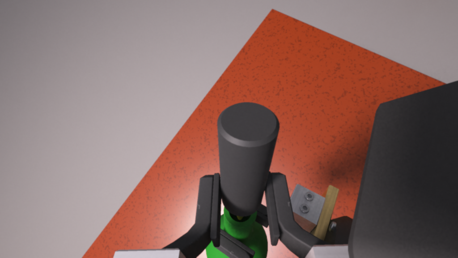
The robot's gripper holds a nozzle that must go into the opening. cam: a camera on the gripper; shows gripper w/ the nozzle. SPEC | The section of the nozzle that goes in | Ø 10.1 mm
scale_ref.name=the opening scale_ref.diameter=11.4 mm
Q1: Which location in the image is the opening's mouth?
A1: (240, 210)
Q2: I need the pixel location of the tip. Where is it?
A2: (239, 217)
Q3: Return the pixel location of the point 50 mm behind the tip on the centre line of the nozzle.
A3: (245, 156)
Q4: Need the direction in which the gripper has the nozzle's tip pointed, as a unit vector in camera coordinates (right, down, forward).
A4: [-0.01, 0.69, 0.72]
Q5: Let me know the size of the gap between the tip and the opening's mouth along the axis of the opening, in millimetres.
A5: 0.2 mm
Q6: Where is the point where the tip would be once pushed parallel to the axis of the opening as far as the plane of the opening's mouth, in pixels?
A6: (239, 217)
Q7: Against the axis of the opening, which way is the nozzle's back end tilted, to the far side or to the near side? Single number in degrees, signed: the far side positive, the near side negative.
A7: 0
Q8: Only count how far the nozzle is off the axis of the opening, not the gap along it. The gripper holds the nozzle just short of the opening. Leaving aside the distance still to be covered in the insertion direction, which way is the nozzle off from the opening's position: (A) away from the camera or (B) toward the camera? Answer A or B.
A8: B
